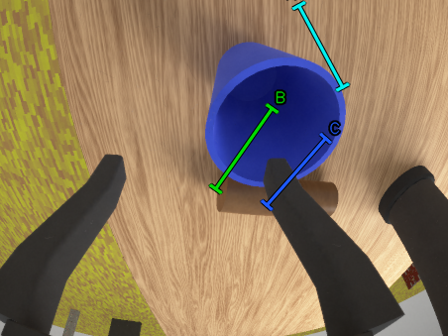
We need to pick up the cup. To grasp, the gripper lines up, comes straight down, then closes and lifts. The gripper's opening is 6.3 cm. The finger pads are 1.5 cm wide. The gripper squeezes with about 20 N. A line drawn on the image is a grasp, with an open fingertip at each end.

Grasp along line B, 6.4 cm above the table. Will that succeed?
Yes.
